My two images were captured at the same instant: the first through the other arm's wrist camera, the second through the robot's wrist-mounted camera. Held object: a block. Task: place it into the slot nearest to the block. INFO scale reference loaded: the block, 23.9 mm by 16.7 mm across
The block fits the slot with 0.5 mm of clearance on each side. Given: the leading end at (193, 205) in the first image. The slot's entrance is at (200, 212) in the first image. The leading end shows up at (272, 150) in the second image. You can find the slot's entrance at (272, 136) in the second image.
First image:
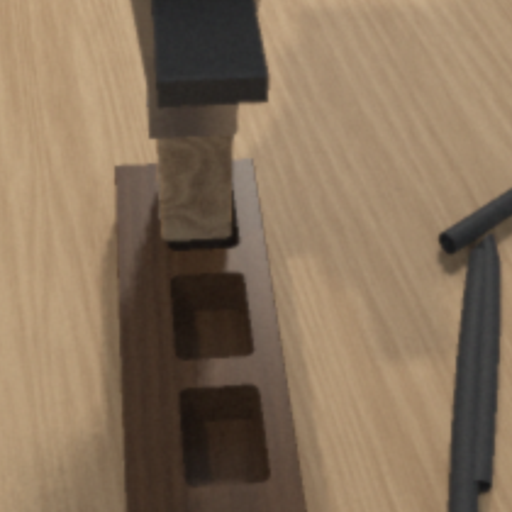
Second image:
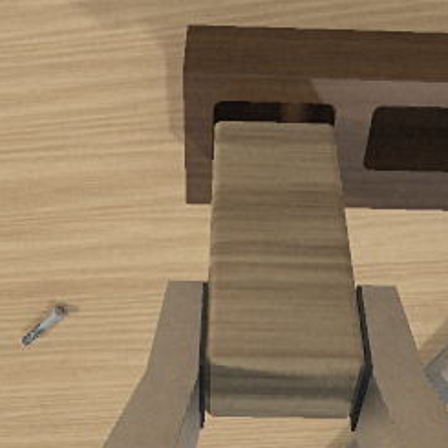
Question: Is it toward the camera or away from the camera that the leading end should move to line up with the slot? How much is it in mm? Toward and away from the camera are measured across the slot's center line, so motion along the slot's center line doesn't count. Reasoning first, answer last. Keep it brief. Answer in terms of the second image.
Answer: The second image: leading end at (272, 150), slot at (272, 136)
The first image: leading end at (193, 205), slot at (200, 212)
Let g be the gap along the axis, d the offset away from the second image's camera, and s the offset to the right in the second image
s ≈ -0.2 mm
In the second image it looks 3.0 mm out along the axis: 0.65 g + 0.76 d = 3.0
In the first image it looks -1.9 mm across the axis (right is positive): -0.99 d + 0.17 s = -1.9
Solving: g = 2.4 mm, d = 1.9 mm
=> toward, 1.9 mm
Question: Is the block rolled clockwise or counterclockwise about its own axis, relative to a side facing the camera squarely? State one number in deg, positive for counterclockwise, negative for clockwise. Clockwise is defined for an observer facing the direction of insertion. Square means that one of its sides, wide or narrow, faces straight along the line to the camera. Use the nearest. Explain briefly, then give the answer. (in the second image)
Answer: Across its leading end, its midline runs from (219, 149) to (325, 152)
Square to the camera, that would run from (219, 153) to (325, 148)
So it's rolled about 5° clockwise
=> -5
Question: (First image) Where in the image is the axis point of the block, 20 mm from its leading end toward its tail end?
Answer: (192, 147)
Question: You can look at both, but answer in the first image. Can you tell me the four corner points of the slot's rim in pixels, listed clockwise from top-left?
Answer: (162, 178), (231, 175), (241, 247), (167, 251)
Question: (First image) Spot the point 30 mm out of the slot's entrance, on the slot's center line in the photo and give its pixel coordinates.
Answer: (200, 123)
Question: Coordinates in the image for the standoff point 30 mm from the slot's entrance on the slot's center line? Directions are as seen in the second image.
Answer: (277, 245)
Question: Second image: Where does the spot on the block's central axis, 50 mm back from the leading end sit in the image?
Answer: (280, 361)
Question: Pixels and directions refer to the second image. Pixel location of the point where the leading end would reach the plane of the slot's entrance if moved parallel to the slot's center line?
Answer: (272, 143)
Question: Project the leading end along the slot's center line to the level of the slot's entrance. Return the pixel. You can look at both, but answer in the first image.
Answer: (193, 212)
